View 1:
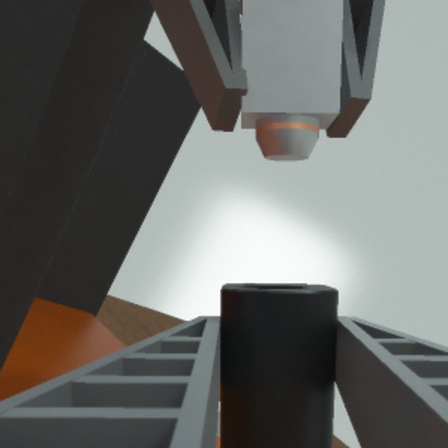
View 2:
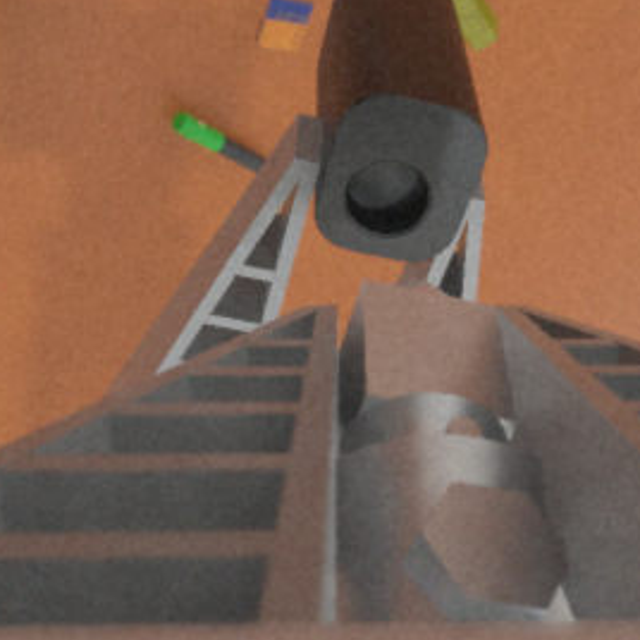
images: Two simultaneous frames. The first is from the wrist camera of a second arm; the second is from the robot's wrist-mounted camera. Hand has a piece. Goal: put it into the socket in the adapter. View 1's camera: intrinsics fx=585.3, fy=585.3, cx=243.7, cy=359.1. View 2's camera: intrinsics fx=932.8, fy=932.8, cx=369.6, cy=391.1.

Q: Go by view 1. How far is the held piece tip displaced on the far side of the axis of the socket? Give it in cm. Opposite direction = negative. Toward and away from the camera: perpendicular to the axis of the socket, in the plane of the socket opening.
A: +0.06
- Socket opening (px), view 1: (273, 287)
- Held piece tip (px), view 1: (286, 158)
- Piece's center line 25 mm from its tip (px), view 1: (289, 15)
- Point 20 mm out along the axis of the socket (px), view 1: (276, 183)
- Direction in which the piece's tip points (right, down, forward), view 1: [0.00, 0.98, 0.19]
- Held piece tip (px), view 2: (410, 303)
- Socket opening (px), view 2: (387, 201)
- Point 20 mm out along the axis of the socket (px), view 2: (394, 281)
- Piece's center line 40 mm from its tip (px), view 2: (431, 552)
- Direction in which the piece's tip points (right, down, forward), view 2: [-0.02, -0.70, 0.71]
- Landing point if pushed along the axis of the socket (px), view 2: (400, 201)
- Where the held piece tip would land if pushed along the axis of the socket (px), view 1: (283, 287)
